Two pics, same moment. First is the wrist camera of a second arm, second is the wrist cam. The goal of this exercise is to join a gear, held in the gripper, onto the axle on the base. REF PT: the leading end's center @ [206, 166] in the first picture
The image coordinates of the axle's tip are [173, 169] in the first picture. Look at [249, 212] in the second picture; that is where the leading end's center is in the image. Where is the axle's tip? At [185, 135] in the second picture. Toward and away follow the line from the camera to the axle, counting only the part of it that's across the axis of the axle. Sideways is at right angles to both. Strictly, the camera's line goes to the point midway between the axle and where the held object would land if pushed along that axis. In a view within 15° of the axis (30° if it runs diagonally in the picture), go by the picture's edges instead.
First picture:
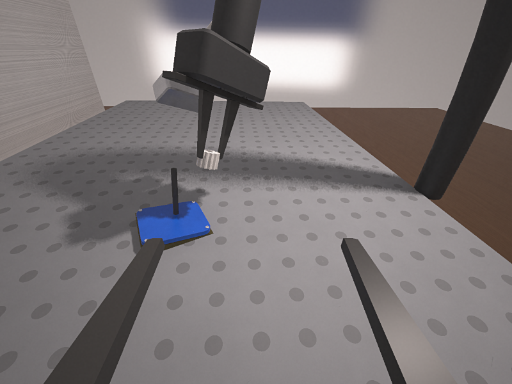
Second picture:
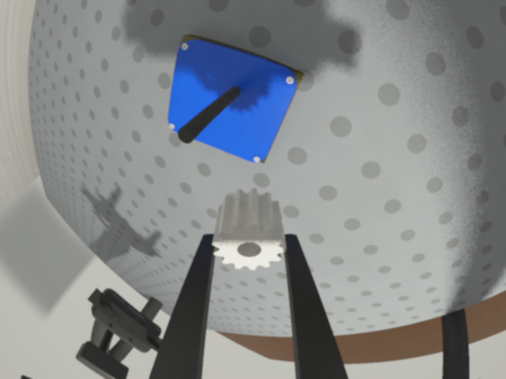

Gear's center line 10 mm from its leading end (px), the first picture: [208, 158]
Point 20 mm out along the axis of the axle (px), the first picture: [173, 153]
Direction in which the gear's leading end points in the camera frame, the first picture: [-0.23, 0.93, 0.28]
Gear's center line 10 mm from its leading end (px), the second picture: [249, 230]
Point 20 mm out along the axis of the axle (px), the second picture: [157, 163]
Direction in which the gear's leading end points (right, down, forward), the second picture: [0.00, -0.59, 0.80]
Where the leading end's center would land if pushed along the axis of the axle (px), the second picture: [254, 200]
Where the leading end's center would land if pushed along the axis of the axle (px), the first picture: [206, 172]
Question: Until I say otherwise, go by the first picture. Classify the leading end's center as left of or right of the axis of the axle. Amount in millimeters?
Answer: 38.8 mm right
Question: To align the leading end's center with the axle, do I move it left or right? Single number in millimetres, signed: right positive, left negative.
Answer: -38.8
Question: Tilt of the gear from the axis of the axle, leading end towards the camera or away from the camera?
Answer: Towards
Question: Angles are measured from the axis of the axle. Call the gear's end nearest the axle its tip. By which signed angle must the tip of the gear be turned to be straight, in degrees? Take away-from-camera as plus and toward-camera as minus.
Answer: +11°
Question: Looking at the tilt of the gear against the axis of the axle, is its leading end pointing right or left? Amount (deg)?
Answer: 9 degrees left
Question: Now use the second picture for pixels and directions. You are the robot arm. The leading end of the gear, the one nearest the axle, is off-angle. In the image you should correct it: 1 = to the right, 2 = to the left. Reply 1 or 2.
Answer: 1
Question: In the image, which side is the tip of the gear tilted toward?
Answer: Left
